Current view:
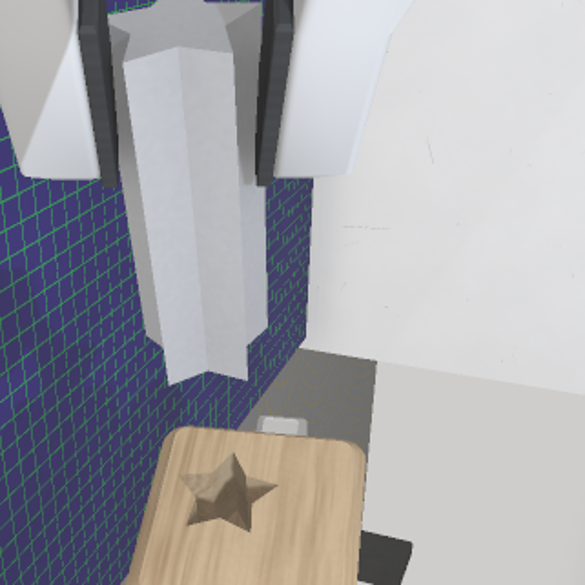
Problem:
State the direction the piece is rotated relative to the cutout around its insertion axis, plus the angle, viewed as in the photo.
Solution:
counterclockwise, 11°
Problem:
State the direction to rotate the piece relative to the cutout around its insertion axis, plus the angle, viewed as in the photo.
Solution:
clockwise, 11°
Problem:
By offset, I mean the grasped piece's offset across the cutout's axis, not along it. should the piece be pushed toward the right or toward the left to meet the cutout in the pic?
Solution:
toward the right
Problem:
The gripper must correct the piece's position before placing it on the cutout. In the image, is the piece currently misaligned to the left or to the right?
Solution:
To the left
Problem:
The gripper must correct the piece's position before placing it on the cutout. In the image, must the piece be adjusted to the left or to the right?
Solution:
To the right
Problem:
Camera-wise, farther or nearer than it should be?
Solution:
Nearer
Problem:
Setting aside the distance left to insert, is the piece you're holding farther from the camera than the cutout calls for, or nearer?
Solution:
Nearer
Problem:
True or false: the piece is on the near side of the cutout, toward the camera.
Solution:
True
